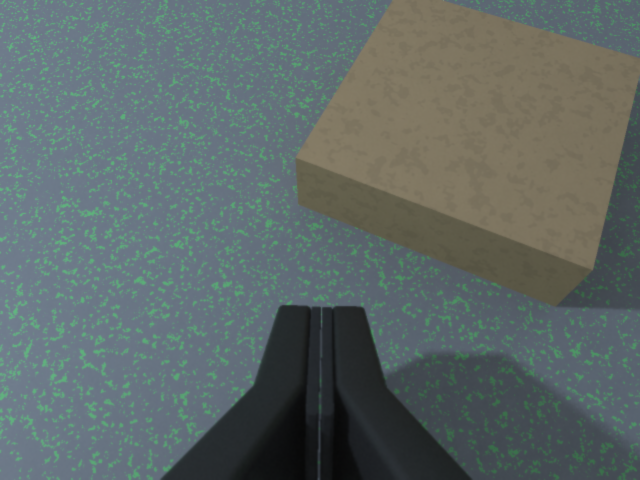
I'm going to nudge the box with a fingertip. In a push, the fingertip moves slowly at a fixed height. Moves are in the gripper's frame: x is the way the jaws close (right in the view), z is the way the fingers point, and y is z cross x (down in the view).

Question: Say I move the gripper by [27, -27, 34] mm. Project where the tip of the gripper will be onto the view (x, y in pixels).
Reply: [432, 186]

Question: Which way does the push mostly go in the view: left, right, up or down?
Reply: up

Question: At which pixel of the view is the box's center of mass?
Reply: [470, 132]

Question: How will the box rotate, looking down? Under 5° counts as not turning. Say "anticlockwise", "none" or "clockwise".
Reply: none

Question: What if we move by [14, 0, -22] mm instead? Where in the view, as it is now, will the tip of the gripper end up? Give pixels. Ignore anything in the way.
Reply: [400, 428]

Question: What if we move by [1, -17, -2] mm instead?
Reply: [324, 287]

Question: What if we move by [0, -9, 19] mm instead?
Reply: [322, 277]
